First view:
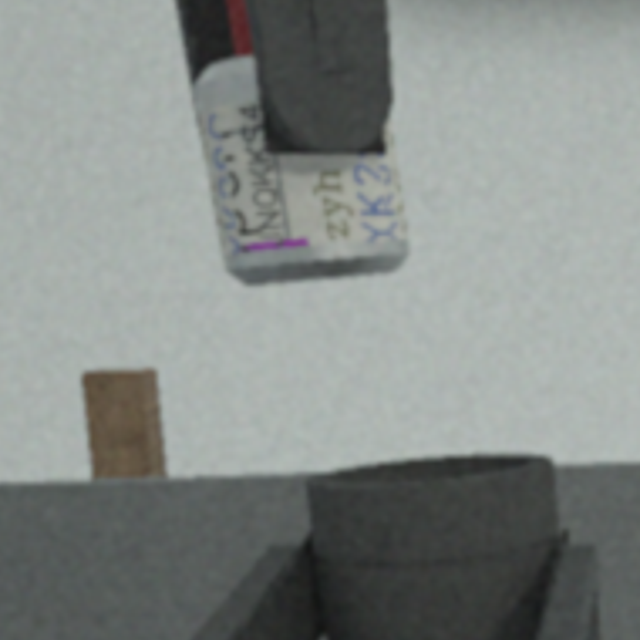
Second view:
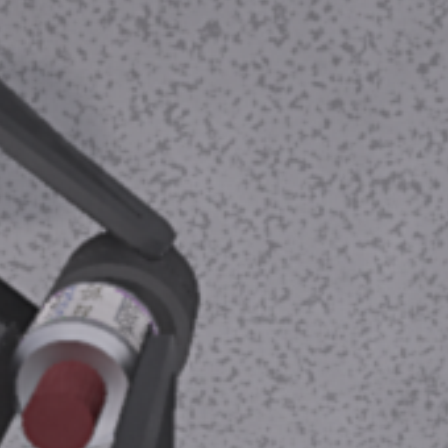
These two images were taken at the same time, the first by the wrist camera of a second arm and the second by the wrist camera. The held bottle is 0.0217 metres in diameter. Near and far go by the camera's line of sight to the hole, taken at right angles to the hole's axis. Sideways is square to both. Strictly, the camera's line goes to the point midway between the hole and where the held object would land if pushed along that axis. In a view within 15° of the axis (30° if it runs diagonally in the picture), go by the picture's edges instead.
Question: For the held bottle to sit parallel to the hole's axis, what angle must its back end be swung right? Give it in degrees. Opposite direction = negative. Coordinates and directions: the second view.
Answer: 1
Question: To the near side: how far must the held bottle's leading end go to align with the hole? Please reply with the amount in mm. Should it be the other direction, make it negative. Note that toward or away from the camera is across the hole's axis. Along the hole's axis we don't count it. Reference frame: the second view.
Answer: -10.4
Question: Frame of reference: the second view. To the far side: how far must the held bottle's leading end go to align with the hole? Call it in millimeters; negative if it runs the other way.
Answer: 10.4
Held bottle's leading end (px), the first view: (321, 279)
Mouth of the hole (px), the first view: (431, 468)
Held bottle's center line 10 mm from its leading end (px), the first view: (307, 193)
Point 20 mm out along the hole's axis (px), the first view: (413, 308)
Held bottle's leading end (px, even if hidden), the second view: (99, 336)
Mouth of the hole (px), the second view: (114, 336)
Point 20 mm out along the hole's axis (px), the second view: (98, 379)
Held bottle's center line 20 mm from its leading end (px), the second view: (78, 381)
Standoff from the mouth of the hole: 24.1 mm
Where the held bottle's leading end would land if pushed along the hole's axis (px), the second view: (119, 287)
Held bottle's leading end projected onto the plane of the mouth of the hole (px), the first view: (346, 478)
